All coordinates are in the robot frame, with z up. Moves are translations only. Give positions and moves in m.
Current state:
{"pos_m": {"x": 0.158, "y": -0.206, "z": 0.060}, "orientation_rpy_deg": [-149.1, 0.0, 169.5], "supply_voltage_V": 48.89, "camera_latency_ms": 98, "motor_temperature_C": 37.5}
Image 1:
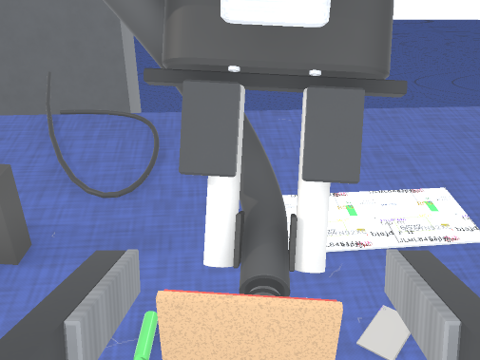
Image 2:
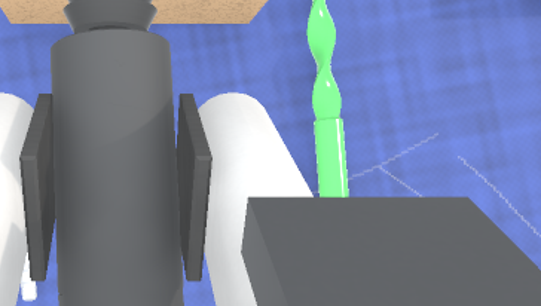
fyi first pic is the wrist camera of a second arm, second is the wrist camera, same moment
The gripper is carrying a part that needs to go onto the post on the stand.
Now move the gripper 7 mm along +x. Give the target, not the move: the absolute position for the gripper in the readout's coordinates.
{"x": 0.165, "y": -0.206, "z": 0.060}

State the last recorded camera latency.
98 ms
